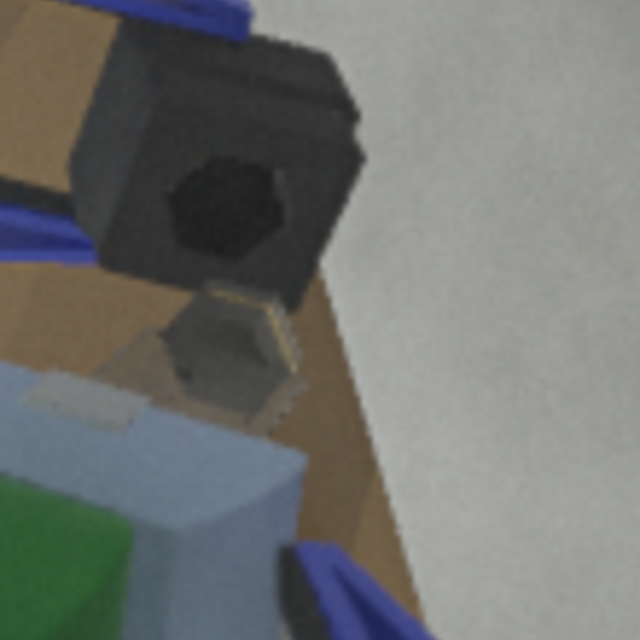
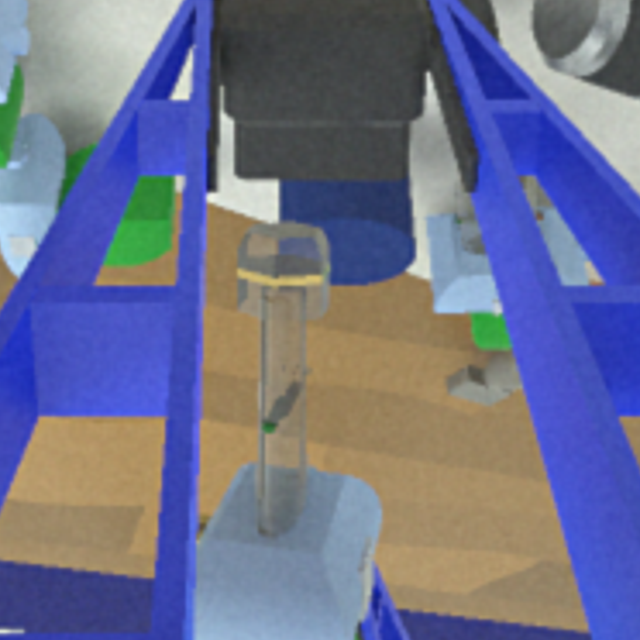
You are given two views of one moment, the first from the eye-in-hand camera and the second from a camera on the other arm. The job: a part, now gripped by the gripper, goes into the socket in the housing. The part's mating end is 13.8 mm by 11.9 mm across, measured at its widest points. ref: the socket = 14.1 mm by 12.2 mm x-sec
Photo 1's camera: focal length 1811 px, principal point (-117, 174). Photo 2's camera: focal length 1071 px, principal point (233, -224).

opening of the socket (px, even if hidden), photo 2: (314, 119)
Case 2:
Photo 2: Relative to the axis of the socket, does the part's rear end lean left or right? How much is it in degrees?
1° right
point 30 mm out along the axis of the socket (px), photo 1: (277, 362)
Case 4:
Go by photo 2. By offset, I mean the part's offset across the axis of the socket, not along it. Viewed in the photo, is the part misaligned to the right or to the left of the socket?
Left
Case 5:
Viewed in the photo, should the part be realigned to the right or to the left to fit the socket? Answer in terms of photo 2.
Right
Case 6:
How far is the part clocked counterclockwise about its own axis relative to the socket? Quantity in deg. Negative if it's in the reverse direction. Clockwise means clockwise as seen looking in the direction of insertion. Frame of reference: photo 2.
14
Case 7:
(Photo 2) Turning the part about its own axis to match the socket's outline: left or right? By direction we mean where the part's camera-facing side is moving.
right
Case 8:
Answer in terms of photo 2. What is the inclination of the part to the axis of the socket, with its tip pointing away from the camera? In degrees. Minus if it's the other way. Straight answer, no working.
30
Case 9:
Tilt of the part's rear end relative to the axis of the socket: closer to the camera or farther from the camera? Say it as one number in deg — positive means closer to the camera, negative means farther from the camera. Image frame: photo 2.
30
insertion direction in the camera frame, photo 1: [0.01, -0.47, 0.88]
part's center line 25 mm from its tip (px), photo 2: (282, 422)
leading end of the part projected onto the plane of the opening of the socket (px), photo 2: (286, 118)
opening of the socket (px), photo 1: (228, 210)
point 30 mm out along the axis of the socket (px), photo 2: (309, 292)
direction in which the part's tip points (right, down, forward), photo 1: [0.50, -0.30, 0.81]
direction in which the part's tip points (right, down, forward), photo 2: [0.02, -0.98, 0.19]
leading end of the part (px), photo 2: (284, 230)
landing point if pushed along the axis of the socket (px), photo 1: (217, 240)
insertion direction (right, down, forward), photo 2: [0.00, -0.95, -0.33]
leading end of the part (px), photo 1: (245, 332)
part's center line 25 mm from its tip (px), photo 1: (152, 433)
